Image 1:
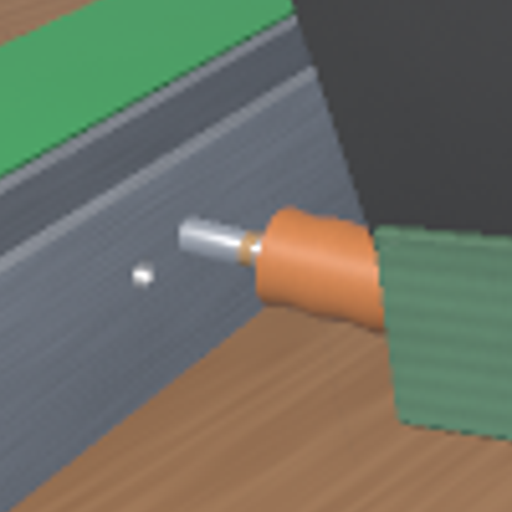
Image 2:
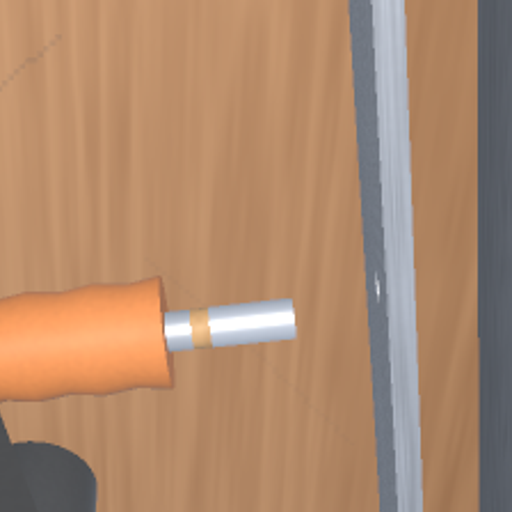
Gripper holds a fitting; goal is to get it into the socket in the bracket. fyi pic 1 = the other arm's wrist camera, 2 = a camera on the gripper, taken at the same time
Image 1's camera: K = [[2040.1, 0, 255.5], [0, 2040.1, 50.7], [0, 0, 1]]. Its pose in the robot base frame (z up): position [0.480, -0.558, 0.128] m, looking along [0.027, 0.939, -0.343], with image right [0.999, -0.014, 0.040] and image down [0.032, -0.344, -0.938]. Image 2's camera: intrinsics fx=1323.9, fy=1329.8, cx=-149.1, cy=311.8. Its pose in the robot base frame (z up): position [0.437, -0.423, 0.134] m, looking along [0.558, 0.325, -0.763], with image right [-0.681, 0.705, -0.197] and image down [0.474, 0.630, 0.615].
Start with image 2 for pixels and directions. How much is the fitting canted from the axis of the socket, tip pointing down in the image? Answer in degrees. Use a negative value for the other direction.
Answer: -1.2
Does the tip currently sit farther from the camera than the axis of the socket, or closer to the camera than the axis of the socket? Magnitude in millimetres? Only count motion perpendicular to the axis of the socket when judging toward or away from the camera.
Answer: 9.2 mm closer
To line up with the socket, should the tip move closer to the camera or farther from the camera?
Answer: Farther
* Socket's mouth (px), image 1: (143, 273)
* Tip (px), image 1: (187, 234)
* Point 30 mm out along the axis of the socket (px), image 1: (375, 341)
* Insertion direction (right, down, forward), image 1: [-0.87, -0.20, 0.45]
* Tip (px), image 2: (294, 318)
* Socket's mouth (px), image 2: (377, 287)
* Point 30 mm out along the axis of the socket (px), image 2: (74, 315)
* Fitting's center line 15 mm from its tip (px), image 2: (132, 335)
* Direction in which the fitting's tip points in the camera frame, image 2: [0.95, -0.12, -0.30]
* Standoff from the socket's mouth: 8.0 mm
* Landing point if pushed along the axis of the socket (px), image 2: (385, 310)
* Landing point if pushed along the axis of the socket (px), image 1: (126, 216)
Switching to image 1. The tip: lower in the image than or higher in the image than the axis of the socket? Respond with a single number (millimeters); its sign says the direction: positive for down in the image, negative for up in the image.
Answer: -5.6
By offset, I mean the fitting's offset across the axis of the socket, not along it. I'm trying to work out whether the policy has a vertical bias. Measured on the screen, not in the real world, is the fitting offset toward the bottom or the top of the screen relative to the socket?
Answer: Top
